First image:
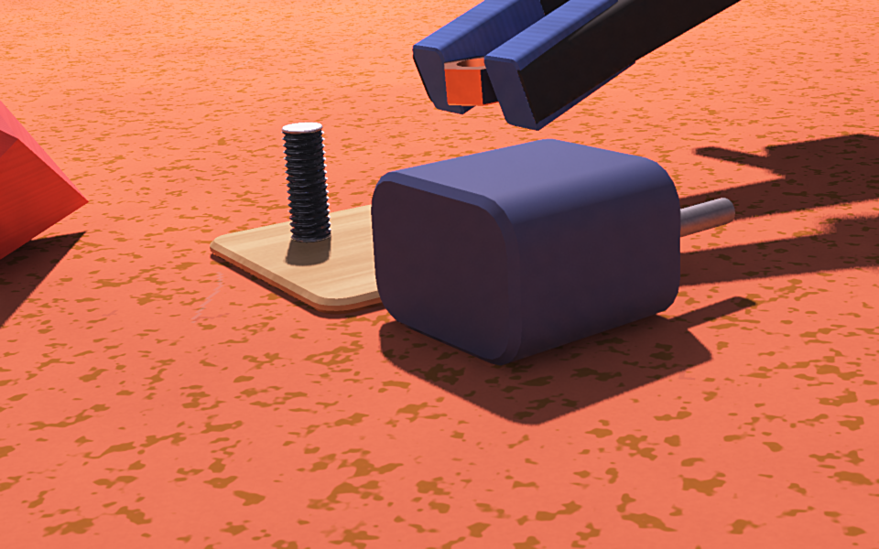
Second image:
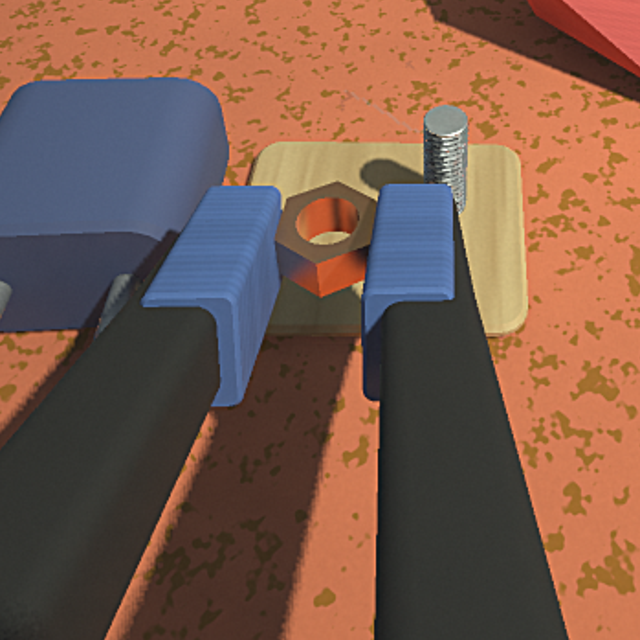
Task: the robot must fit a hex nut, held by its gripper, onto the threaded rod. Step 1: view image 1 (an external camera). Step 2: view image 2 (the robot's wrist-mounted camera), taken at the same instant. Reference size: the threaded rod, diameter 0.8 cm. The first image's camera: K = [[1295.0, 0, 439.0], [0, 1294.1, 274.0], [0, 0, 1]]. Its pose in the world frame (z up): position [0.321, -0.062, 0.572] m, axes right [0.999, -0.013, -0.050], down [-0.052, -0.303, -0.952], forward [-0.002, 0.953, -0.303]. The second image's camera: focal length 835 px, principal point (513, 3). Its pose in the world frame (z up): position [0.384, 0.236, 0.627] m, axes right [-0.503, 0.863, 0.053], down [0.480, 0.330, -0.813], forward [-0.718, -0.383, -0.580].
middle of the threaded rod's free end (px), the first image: (302, 126)
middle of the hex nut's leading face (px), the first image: (481, 98)
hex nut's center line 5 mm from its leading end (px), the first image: (479, 72)
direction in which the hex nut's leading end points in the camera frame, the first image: [0.09, 0.94, 0.33]
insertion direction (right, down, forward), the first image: [0.05, 0.95, 0.30]
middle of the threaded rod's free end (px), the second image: (445, 119)
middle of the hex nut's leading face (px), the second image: (331, 254)
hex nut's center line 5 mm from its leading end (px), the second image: (328, 229)
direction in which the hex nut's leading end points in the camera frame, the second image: [-0.05, 0.84, 0.54]
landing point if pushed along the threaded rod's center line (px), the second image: (332, 267)
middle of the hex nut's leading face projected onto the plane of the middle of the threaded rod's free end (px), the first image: (482, 113)
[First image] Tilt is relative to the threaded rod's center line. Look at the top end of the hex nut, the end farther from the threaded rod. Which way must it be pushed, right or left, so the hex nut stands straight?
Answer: Right
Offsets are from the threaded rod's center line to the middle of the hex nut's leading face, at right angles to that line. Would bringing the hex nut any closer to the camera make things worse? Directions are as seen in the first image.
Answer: No
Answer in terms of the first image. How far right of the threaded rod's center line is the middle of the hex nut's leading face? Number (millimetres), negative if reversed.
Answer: 33.9
